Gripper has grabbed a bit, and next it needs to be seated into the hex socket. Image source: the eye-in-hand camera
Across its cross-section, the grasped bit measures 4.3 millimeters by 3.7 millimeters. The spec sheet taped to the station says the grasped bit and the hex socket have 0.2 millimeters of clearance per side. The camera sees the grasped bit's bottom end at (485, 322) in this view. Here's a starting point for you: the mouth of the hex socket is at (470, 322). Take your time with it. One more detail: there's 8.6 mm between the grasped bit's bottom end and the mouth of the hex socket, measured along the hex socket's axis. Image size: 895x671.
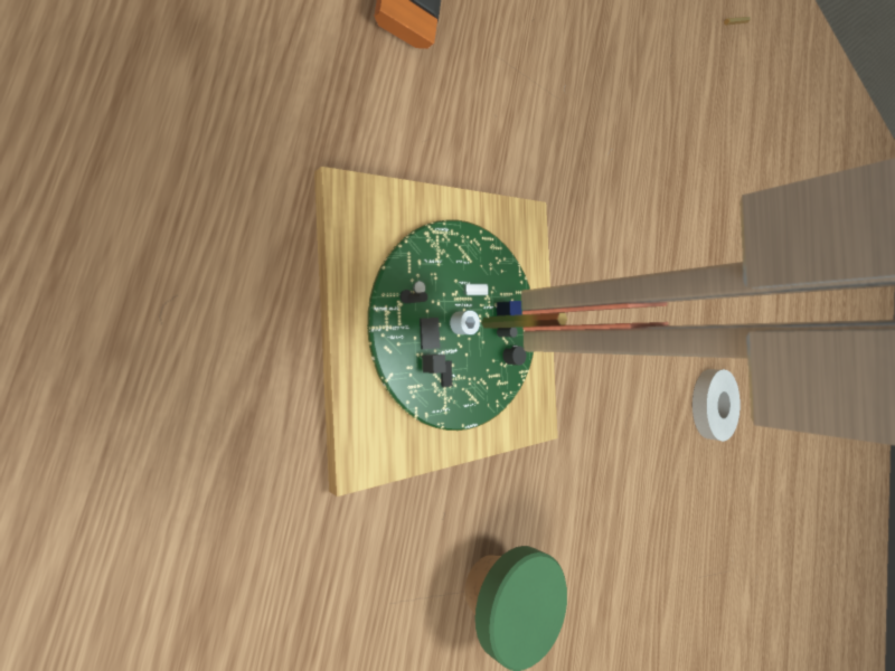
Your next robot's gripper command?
Swing the bit's tail end 5 degrees away from the camera, pivoting on its tip. Move the bit 0.5 mm away from the camera. Then slide it straight in.
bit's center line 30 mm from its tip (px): (548, 319)
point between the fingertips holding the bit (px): (541, 319)
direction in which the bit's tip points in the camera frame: [-0.52, 0.03, 0.86]
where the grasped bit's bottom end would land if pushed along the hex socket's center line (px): (469, 323)
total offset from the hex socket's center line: 0.6 mm
